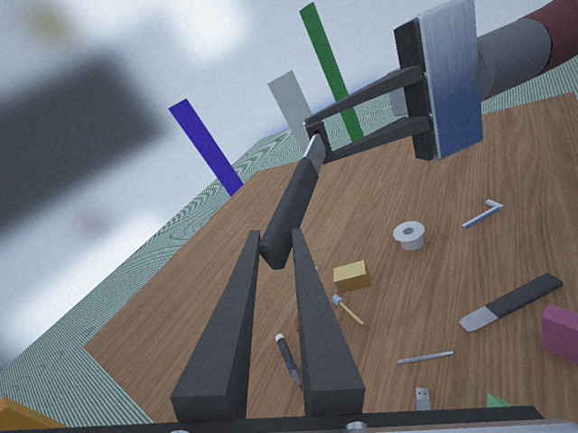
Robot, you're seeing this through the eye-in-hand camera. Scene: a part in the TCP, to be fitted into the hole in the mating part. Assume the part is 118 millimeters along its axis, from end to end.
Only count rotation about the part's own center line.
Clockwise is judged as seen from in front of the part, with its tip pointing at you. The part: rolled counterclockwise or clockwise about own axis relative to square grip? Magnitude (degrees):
clockwise, 28°
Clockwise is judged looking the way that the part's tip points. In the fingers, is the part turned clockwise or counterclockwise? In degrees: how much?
counterclockwise, 28°
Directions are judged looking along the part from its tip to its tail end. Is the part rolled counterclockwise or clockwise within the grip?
clockwise
